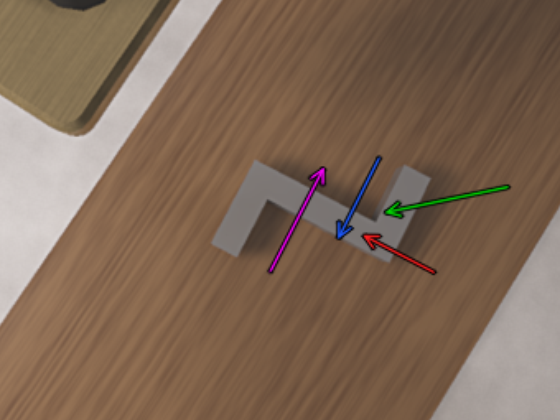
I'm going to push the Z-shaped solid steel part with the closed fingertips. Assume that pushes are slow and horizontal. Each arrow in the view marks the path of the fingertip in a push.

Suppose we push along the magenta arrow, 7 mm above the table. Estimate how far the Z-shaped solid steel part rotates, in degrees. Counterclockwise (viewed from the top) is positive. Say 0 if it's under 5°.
-29
